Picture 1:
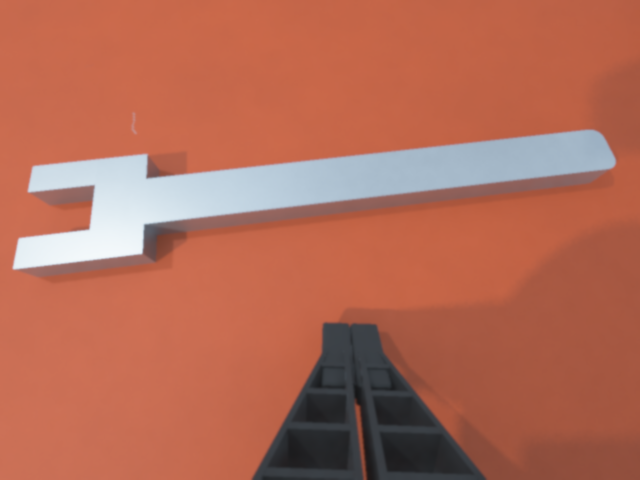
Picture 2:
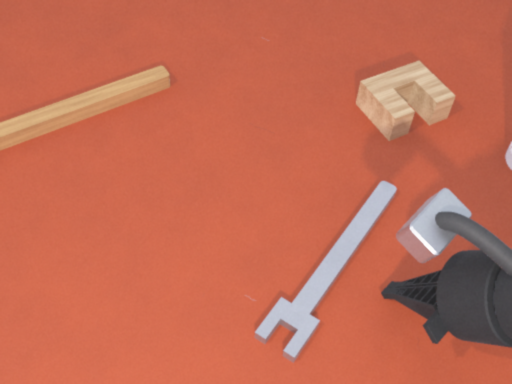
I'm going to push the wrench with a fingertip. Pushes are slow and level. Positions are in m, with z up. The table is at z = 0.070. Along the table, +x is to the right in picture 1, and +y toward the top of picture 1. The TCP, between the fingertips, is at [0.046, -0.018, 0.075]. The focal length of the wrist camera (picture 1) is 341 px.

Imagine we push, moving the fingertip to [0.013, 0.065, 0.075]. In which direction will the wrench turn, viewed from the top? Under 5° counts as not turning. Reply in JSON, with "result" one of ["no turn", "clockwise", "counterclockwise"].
{"result": "clockwise"}
